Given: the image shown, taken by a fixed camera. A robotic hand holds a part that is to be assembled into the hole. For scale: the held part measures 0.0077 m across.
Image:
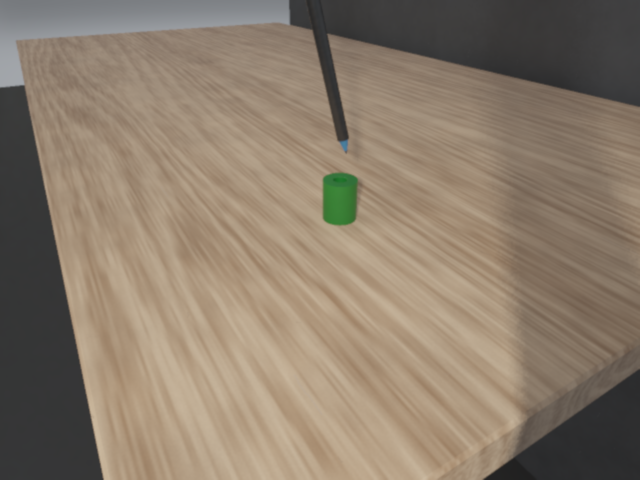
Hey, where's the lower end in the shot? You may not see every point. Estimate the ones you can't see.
x=346, y=153
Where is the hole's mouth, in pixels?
x=340, y=179
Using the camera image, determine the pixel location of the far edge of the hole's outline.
x=340, y=176
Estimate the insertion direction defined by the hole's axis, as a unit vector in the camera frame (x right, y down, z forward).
[0.00, 0.85, 0.53]
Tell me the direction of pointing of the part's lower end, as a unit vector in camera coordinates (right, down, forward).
[0.23, 0.78, 0.59]
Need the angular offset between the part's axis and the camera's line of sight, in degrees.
64°
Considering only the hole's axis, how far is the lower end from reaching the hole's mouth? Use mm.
21 mm
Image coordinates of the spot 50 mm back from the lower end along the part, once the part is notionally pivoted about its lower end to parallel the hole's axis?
x=349, y=71
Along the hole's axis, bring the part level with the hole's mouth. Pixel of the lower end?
x=345, y=183
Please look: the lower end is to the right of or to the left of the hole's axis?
Right
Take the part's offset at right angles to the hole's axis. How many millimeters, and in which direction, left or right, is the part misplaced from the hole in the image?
4 mm, right
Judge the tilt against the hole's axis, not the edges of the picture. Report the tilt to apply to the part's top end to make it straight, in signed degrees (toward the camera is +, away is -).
-6°
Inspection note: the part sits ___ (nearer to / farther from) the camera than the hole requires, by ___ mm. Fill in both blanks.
Nearer to, 6 mm
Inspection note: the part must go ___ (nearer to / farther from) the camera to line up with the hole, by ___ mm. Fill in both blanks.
Farther from, 6 mm
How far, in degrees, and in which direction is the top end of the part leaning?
13° to the left
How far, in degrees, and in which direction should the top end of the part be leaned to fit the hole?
13° to the right
